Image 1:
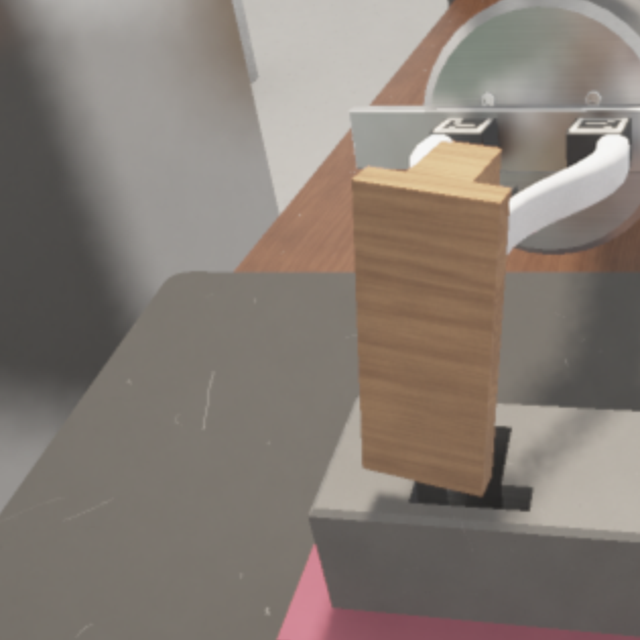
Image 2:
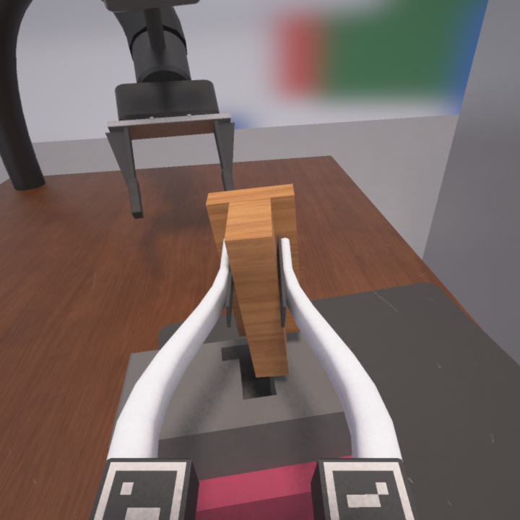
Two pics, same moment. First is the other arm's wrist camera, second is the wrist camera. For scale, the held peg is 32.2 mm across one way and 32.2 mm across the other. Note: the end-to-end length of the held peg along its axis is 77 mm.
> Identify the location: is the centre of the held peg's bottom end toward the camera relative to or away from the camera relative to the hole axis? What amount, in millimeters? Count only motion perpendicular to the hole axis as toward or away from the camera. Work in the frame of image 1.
Toward, 1.6 mm

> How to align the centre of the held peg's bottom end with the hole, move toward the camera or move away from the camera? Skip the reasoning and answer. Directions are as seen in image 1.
Away

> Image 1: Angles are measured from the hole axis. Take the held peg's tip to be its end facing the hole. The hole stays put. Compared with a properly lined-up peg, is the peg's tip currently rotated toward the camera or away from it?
The tip is rotated 4.5° toward the camera.

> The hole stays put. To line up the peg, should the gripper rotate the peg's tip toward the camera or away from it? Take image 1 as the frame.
Rotate the tip 4.5° away from the camera.

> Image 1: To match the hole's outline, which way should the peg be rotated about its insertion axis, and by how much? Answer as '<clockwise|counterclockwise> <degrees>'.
counterclockwise 8.0

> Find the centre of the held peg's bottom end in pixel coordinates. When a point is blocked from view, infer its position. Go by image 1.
(441, 445)

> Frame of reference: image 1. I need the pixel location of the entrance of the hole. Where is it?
(477, 464)

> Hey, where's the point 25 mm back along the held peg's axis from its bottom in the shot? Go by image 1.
(443, 366)

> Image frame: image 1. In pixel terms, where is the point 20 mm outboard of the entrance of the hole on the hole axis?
(473, 408)

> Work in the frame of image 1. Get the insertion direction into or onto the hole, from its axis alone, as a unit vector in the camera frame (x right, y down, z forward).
[0.06, 0.78, 0.62]

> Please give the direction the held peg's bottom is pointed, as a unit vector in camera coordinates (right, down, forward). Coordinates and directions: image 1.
[-0.05, 0.83, 0.55]

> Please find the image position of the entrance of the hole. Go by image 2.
(255, 368)

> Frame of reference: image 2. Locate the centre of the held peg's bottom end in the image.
(271, 346)

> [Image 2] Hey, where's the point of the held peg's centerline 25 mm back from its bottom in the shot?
(265, 312)

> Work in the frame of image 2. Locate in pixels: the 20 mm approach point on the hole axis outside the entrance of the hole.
(253, 339)

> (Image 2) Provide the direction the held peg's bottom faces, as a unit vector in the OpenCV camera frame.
[0.12, 0.76, 0.63]

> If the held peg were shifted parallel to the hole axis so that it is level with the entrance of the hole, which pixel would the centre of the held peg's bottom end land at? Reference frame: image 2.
(272, 359)

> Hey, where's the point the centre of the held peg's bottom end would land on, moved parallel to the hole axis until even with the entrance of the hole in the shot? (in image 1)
(444, 471)

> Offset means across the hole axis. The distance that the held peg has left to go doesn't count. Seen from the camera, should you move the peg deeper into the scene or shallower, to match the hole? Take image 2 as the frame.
Shallower
